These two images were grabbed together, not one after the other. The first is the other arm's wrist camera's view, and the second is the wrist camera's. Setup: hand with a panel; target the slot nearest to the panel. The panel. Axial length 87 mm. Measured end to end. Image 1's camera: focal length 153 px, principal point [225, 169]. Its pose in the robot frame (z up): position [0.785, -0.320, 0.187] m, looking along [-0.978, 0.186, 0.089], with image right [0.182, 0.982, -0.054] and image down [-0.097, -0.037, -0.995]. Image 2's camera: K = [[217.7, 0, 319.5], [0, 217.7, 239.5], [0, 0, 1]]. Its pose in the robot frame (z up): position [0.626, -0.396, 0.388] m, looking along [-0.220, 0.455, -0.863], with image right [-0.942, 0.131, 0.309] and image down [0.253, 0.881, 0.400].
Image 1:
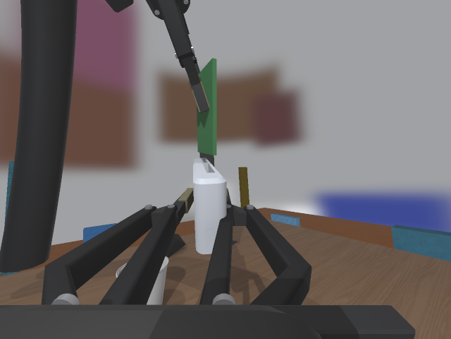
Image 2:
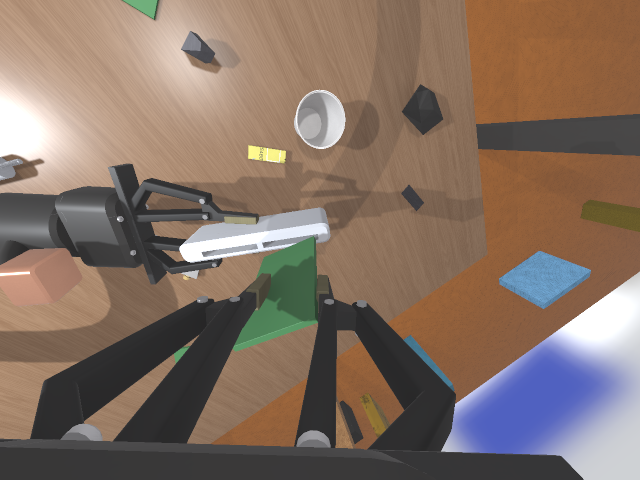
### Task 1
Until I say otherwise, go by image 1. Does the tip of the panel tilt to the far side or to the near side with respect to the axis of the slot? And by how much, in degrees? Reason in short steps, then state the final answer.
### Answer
If it were straight, the panel would be seen about 86° from end-on
It's seen about 85° from end-on
Its tail end leans 86 - 85 = 1° to the near side, so its tip points to the far side
Answer: 1° to the far side
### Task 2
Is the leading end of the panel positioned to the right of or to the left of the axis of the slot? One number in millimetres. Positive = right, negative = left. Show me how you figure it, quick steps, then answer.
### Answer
Tip at [206, 153], slot at [203, 160]
Gap along the axis ≈ 7.7 mm
Pushed straight in, it lands at [206, 160]
Its miss has a component of 2.8 px right
Scale that way ≈ 0.88 px/mm
Offset = 2.8 / 0.88 = 3.2 mm
Answer: +3.2
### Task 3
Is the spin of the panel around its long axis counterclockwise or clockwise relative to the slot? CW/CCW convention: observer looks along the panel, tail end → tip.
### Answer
counterclockwise
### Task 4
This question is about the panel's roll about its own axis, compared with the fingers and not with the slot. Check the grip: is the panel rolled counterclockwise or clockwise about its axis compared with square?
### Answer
counterclockwise
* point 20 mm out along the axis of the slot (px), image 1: [202, 142]
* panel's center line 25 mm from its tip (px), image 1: [205, 130]
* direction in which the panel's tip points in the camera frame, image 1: [-0.01, 0.98, 0.19]
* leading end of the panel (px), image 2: [289, 248]
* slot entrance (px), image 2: [290, 241]
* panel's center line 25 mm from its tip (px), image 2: [286, 265]
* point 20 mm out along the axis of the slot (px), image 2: [288, 252]
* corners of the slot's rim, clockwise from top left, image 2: [262, 242], [317, 233], [318, 239], [263, 248]
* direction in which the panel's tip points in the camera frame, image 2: [-0.03, -0.46, 0.88]
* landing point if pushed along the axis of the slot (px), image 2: [290, 244]
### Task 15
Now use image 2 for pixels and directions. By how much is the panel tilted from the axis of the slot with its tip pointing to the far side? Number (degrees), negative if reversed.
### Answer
-1
